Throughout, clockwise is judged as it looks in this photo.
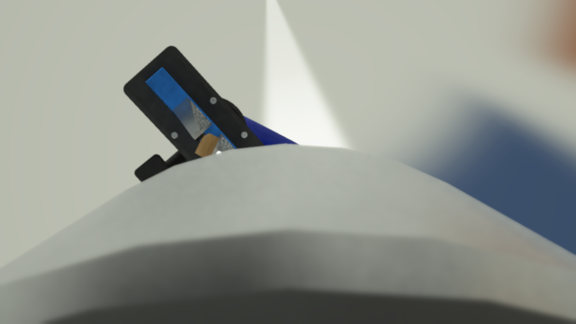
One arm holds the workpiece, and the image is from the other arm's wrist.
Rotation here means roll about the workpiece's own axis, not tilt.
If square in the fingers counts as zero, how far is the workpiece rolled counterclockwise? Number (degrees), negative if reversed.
22

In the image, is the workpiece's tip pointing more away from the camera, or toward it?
Toward
